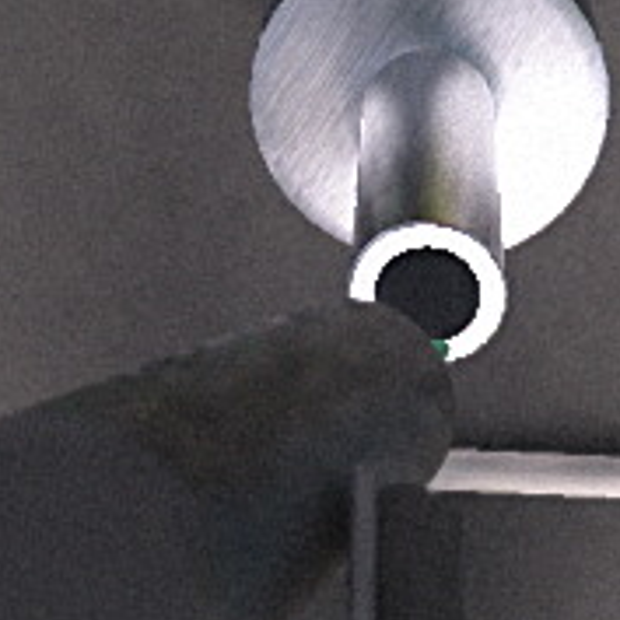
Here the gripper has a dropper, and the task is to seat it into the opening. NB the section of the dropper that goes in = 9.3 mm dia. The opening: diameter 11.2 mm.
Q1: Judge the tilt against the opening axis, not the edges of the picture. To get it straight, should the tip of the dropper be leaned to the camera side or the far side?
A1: Lean it 25° to the camera side.

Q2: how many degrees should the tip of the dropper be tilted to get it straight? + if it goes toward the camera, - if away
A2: +25°

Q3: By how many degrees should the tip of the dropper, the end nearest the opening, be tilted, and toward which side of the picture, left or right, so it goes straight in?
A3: 9° to the left

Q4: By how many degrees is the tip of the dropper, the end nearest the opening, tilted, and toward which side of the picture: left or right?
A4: 9° to the right

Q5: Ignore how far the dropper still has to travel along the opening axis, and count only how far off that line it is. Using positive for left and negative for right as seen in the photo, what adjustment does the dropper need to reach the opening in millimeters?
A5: +1 mm

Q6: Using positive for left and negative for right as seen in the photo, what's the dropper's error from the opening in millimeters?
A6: -1 mm

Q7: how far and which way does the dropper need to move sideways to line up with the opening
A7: 1 mm left
